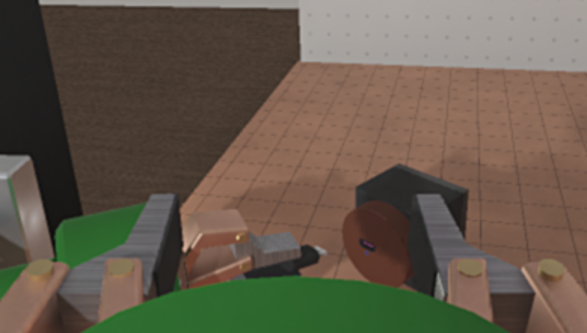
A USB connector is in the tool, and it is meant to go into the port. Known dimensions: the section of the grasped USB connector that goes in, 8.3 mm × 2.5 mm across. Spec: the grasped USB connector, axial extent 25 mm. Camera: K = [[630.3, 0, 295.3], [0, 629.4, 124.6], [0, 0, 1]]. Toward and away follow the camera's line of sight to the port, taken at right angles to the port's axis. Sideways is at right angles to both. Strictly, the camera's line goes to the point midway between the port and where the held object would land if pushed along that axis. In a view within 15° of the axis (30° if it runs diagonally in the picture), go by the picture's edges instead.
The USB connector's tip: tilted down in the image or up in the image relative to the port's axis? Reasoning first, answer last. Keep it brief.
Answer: Tip at (321, 250)
10 mm back along its center line: (307, 255)
If it were straight, that would be at (307, 259)
The difference has a component of 3.6 px up in the image
At about 2.07 px/mm, that's 3.6 / 2.07 = 1.7 mm
Its rear end leans asin(1.7 / 10) = 10° that way, so its tip points down in the image
Answer: Down

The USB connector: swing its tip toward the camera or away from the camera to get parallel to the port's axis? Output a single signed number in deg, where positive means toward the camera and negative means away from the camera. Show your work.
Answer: Tip at (321, 250)
10 mm back along its center line: (307, 255)
If it were straight, that would be at (307, 259)
The difference has a component of 1.7 px toward the camera
At about 1.14 px/mm, that's 1.7 / 1.14 = 1.5 mm
Its rear end leans asin(1.5 / 10) = 9° that way, so its tip points away from the camera
Answer: 9

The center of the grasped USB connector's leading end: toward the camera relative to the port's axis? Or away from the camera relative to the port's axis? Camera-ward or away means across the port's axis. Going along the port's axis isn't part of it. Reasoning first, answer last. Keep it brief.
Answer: Tip at (321, 250), port at (367, 245)
Gap along the axis ≈ 20.2 mm
Pushed straight in, it lands at (348, 234)
Its miss has a component of 9.7 px away from the camera
Scale that way ≈ 1.21 px/mm
Offset = 9.7 / 1.21 = 8.0 mm
Answer: Away
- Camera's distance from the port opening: 32.9 cm
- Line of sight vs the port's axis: 51°
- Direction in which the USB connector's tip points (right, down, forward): [0.73, -0.08, 0.68]
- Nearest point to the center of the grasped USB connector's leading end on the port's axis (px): (340, 262)
